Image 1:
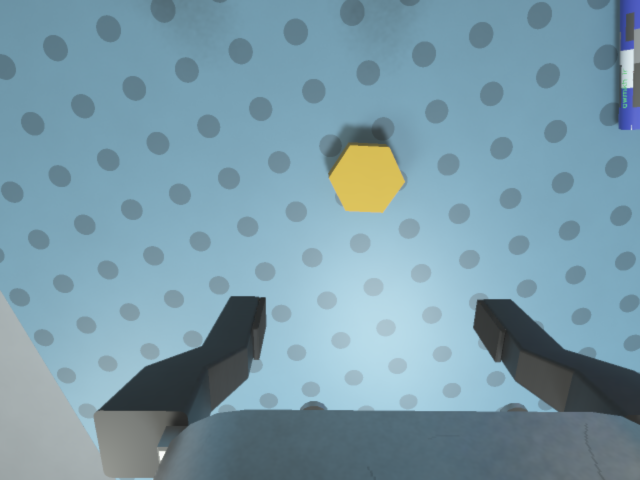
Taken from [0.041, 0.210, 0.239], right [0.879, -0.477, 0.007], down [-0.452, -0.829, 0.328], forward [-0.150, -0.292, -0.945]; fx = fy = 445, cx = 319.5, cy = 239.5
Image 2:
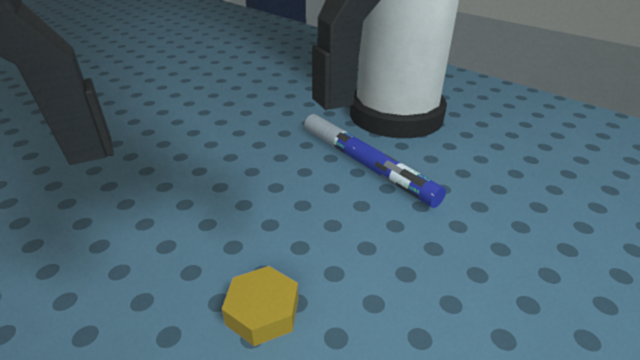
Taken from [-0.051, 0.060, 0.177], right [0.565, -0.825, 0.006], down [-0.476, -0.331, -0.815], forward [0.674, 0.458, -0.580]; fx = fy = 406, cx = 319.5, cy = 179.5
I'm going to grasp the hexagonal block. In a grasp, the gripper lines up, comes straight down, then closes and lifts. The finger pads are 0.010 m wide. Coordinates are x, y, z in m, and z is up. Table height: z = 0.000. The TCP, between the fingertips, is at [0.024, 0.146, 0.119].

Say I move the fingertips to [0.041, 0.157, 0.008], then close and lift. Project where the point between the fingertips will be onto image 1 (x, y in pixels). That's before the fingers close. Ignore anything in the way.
[364, 180]

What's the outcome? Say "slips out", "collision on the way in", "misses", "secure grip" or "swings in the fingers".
secure grip

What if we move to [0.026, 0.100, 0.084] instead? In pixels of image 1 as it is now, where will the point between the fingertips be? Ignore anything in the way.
[414, 355]

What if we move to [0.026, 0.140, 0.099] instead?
[375, 296]

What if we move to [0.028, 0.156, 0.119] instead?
[365, 281]

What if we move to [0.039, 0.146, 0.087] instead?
[395, 252]

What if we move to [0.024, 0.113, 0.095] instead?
[400, 350]

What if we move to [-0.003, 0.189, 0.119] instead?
[217, 234]

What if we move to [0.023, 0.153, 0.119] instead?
[354, 295]

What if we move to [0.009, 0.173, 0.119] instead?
[281, 260]
